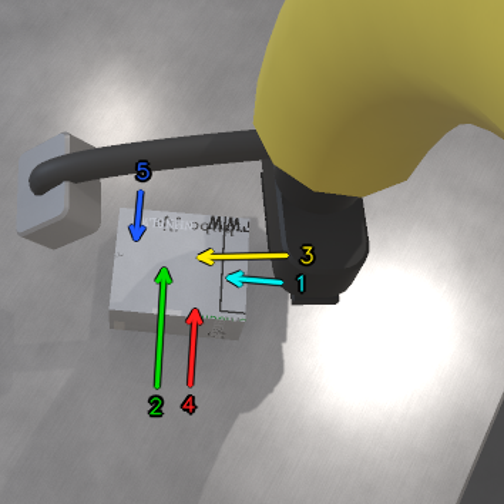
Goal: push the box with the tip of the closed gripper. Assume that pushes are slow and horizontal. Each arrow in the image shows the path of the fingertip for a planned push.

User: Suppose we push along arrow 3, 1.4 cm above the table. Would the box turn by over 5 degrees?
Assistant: Yes.
